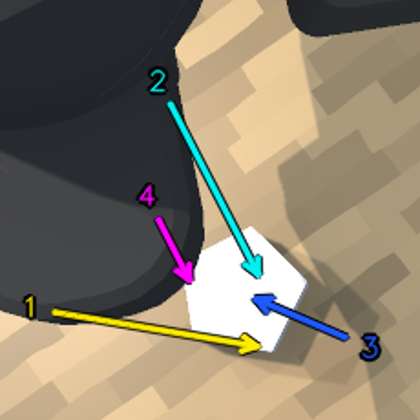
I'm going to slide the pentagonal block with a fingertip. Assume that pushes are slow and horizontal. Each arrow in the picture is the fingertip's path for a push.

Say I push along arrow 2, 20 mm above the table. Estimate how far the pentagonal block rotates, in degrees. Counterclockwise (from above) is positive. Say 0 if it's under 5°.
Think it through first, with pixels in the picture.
The push goes from [170, 103] to [258, 274].
In the picture, it goes mostly down.
The center of mass is at [243, 294].
The push's line passes right of the center of mass.
Pushing down, right of the center of mass, turns it clockwise.
Answer: -26
